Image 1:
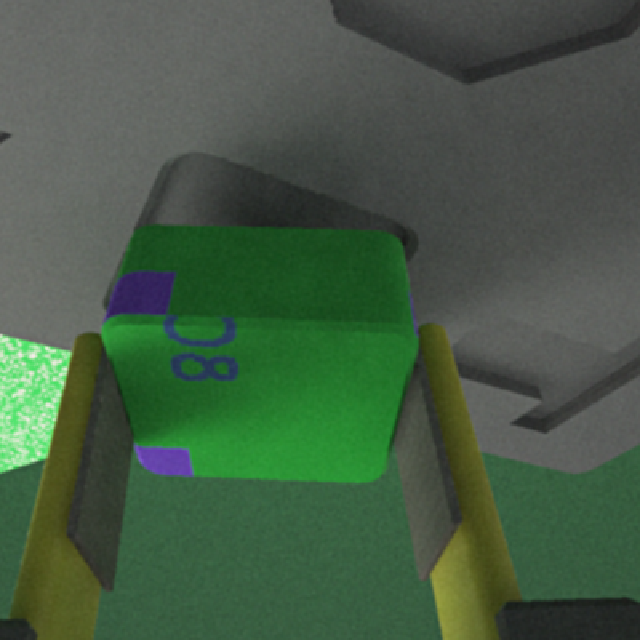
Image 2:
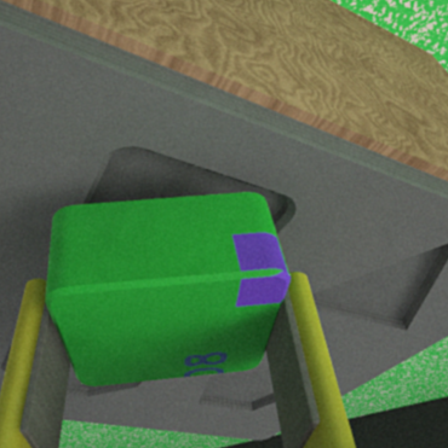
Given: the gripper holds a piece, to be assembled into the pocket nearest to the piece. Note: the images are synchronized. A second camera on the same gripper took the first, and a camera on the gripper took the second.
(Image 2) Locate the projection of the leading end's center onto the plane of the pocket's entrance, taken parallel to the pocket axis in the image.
(161, 234)
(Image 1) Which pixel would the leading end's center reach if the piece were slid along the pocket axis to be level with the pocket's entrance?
(266, 284)
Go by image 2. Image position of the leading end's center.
(162, 258)
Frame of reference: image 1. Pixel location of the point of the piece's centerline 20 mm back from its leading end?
(260, 411)
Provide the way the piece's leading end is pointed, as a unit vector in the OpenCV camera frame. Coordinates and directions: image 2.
[-0.11, -0.75, 0.66]
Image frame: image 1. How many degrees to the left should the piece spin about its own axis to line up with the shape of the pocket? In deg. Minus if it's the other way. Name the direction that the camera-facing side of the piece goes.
-26
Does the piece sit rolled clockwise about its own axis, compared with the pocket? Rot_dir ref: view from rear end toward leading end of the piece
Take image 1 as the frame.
no
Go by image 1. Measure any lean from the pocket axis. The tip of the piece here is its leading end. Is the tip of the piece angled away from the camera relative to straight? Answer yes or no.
yes
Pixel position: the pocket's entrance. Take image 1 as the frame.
(253, 278)
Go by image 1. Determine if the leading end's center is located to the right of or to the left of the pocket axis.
right
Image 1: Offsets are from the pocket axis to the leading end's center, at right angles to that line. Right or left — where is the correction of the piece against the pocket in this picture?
Left
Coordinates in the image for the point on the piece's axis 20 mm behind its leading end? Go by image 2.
(170, 336)
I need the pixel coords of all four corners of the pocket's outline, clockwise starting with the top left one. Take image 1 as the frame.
(179, 148), (421, 237), (303, 367), (104, 314)
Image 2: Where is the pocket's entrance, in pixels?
(171, 238)
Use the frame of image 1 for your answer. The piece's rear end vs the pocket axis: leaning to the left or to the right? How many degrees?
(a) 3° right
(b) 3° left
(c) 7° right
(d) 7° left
b
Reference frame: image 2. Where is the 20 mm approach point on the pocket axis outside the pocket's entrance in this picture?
(175, 307)
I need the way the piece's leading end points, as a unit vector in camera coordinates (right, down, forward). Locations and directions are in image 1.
[0.04, -0.67, 0.74]
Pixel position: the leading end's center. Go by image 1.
(266, 315)
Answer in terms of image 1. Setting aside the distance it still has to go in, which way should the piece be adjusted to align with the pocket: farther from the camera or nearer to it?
Nearer
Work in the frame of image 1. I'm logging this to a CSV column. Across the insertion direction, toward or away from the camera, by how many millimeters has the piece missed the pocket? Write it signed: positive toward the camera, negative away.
-1.7
